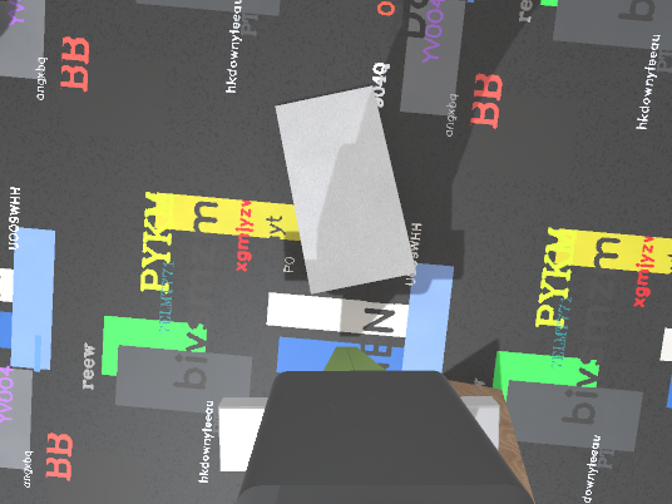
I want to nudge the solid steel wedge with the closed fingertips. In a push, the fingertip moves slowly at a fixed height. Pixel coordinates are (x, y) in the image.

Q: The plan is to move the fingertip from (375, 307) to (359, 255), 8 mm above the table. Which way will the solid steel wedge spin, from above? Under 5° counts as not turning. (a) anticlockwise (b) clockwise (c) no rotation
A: c
